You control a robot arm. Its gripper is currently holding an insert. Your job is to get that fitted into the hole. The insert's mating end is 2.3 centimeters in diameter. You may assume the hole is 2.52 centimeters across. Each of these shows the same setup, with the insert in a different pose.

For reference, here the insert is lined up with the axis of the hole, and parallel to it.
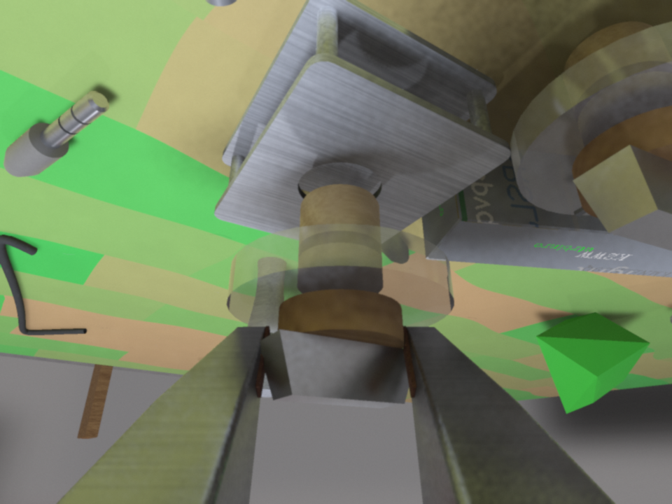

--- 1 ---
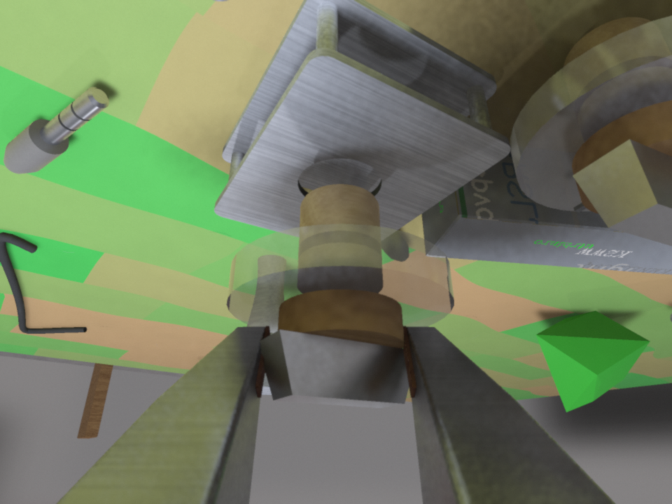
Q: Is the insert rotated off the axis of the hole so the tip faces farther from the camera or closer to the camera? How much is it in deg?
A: 0°

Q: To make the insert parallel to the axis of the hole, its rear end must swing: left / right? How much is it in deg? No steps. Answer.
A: 0°

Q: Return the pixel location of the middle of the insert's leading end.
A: (339, 205)

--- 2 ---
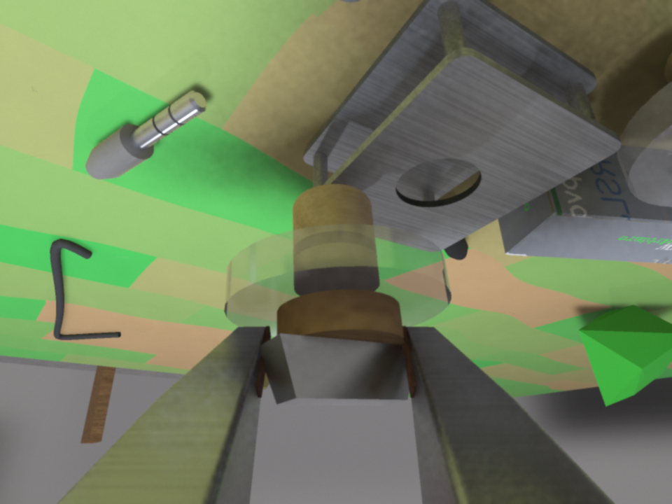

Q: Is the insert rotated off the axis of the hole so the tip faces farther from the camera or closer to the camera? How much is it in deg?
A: Closer, 1°

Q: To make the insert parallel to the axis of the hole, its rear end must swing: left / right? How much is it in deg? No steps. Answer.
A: Left, 2°

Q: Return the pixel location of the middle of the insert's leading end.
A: (331, 205)

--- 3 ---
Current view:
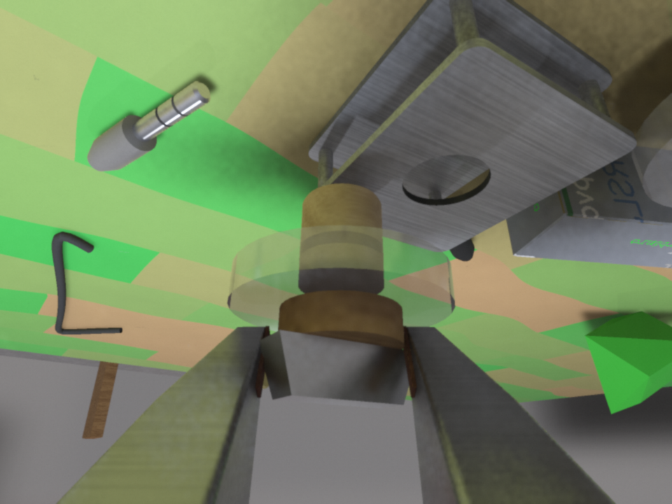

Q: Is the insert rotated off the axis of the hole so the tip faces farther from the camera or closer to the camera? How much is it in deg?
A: Closer, 1°

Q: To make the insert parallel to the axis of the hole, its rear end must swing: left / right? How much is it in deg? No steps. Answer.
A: Right, 1°

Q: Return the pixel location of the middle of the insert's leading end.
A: (341, 204)

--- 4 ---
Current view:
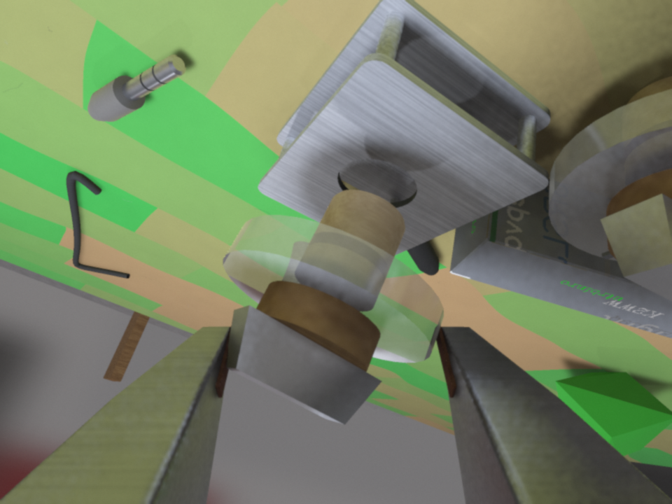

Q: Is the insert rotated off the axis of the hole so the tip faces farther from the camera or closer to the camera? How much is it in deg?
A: Closer, 1°

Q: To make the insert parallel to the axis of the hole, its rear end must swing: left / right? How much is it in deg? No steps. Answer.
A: Right, 10°

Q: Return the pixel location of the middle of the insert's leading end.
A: (368, 214)

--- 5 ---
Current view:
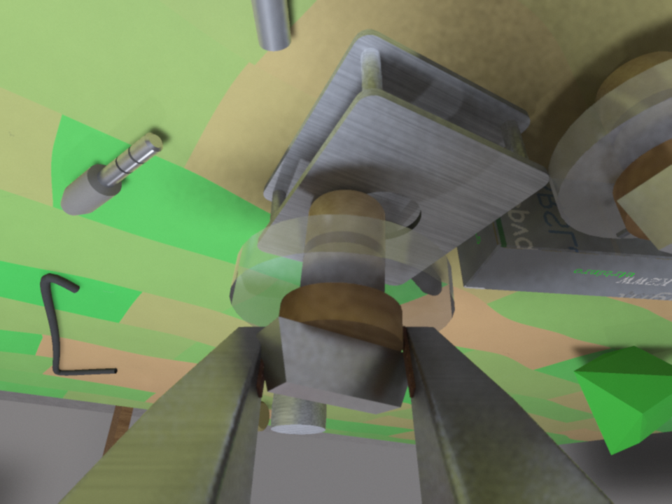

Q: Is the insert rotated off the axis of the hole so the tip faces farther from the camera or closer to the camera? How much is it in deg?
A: Farther, 1°

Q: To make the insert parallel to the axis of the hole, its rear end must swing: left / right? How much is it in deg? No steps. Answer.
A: Right, 3°

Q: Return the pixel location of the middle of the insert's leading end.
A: (347, 213)

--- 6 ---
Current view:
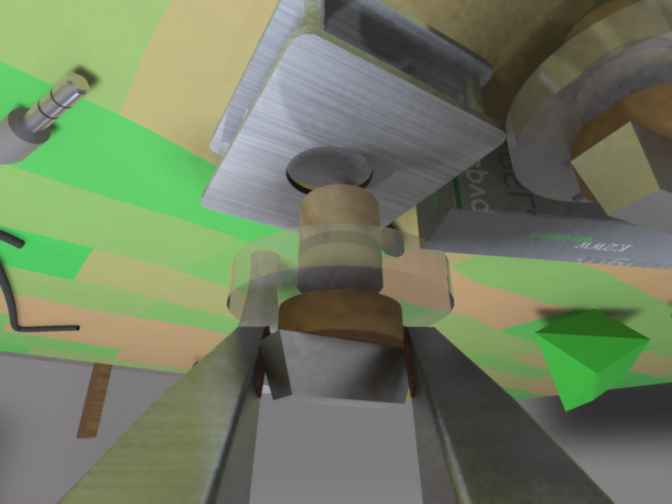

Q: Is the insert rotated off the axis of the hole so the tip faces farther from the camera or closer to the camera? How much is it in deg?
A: 0°

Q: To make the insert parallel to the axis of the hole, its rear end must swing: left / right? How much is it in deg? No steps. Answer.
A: 0°

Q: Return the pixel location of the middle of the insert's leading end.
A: (339, 205)

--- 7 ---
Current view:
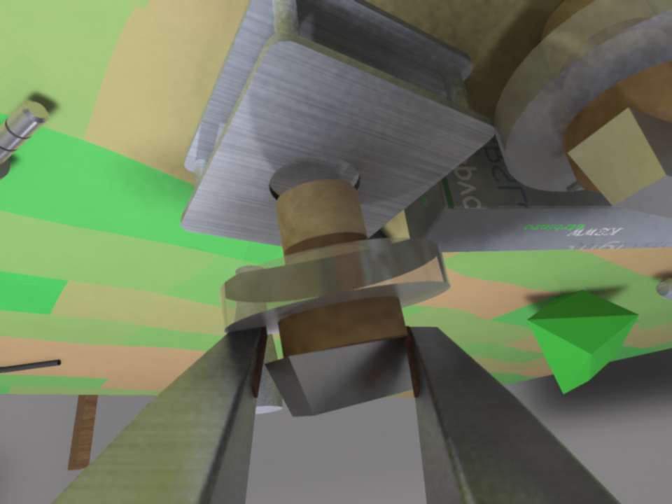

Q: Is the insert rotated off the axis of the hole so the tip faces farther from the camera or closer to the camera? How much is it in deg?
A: Closer, 11°

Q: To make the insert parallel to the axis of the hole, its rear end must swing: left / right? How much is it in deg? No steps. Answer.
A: Left, 5°

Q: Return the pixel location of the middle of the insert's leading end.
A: (315, 197)
